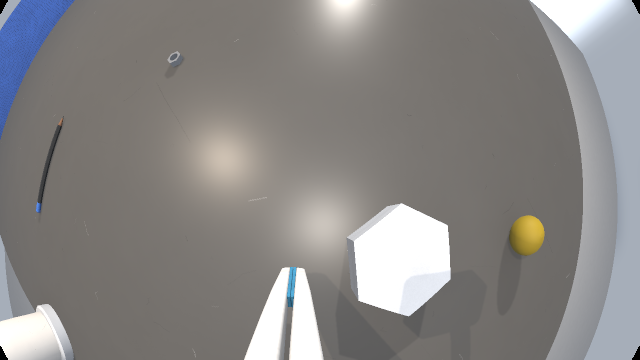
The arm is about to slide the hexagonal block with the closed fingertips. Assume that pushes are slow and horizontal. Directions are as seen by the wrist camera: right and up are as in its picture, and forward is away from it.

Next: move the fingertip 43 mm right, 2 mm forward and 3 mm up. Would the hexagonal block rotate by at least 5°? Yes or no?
No
